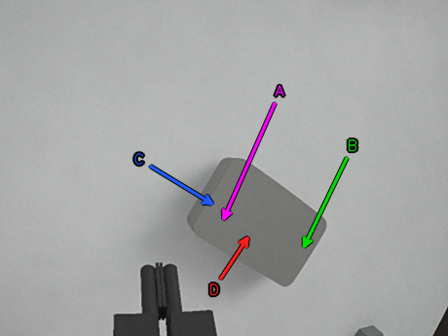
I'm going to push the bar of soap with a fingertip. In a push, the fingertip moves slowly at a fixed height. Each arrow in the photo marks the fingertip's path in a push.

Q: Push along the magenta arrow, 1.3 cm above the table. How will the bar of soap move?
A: It slides, and turns counterclockwise by about 50° (seen from above).
